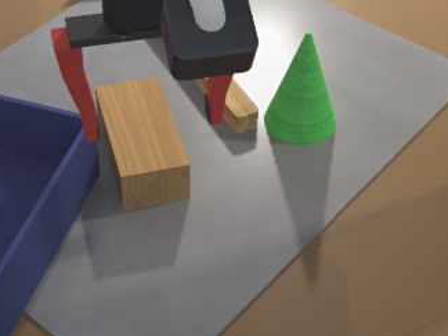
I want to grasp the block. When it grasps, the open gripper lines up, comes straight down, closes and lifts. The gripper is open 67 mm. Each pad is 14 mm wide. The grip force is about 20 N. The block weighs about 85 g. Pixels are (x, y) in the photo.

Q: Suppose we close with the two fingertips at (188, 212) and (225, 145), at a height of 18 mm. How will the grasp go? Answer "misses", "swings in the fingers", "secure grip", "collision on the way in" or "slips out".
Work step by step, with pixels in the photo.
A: Way in: clear.
Between the pads: nothing. They close 3 mm to the side of it.
Answer: misses
